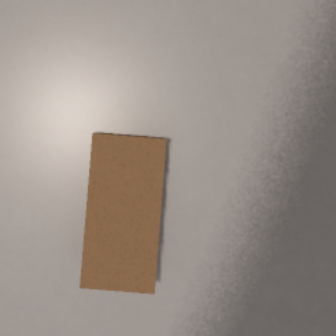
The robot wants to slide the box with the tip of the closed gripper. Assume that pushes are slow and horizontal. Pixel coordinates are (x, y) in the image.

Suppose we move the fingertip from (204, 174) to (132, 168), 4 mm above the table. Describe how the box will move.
It slides, and turns counterclockwise by about 35° (seen from above).
